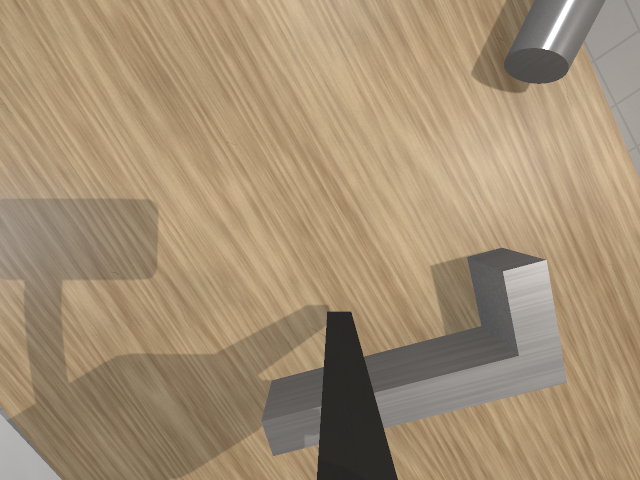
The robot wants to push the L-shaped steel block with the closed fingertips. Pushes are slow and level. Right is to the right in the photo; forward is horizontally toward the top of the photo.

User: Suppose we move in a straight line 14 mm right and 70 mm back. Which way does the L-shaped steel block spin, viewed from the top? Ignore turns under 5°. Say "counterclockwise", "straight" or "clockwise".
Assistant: counterclockwise

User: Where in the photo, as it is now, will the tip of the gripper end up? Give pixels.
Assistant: (363, 443)

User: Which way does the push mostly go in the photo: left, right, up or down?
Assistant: down

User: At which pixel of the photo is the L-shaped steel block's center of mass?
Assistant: (426, 363)
